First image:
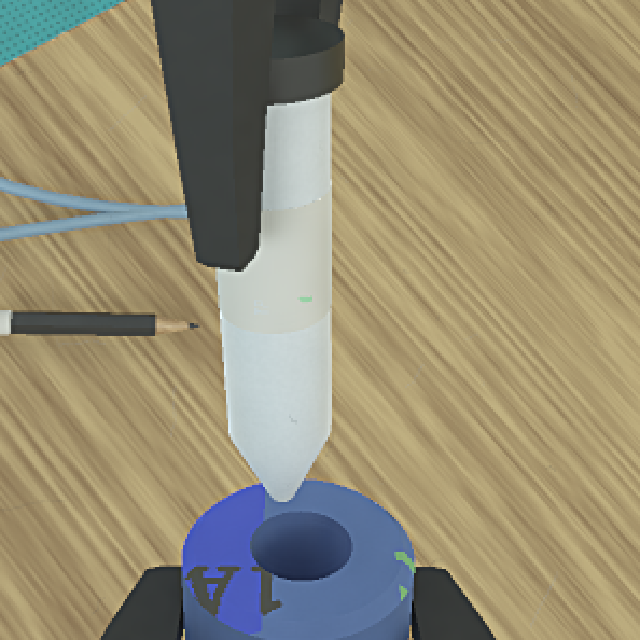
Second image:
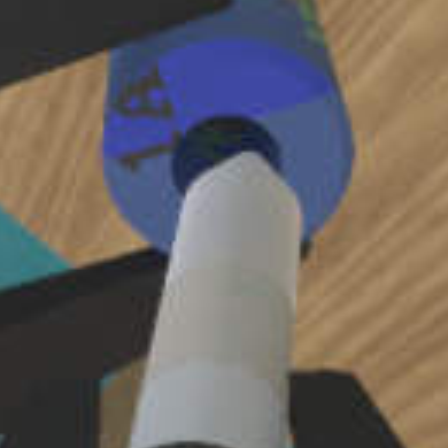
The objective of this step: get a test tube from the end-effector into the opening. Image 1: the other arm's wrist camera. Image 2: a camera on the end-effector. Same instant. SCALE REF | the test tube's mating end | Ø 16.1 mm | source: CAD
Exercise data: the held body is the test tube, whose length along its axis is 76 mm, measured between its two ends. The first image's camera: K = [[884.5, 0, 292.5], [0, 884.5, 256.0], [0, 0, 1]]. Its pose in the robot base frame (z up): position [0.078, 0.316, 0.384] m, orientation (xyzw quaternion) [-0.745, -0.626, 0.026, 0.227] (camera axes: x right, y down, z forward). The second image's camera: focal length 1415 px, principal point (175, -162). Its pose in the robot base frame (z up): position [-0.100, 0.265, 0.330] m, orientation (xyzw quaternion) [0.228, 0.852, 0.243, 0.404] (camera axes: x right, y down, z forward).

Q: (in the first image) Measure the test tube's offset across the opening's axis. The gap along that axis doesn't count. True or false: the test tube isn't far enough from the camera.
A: False

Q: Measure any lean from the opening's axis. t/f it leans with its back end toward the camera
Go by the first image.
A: true

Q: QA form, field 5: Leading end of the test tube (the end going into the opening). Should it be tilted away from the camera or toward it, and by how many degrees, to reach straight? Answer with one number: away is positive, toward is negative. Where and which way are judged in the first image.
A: -7.7°

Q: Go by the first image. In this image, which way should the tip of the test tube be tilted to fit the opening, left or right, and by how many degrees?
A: Left, 1.9 degrees

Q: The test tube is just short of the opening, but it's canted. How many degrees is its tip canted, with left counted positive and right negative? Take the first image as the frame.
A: -1.9°
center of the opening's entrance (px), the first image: (301, 544)
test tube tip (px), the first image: (282, 493)
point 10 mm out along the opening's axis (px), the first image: (302, 494)
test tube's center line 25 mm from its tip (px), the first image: (277, 371)
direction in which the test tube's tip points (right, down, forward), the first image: [0.02, 0.87, 0.50]
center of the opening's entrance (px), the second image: (226, 165)
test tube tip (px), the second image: (249, 163)
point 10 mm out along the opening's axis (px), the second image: (230, 199)
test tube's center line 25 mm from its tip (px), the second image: (235, 260)
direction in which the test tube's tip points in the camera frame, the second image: [0.12, -0.28, 0.95]
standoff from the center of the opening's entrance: 7.2 mm
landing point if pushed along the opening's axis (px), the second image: (245, 140)
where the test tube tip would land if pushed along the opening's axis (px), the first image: (282, 528)
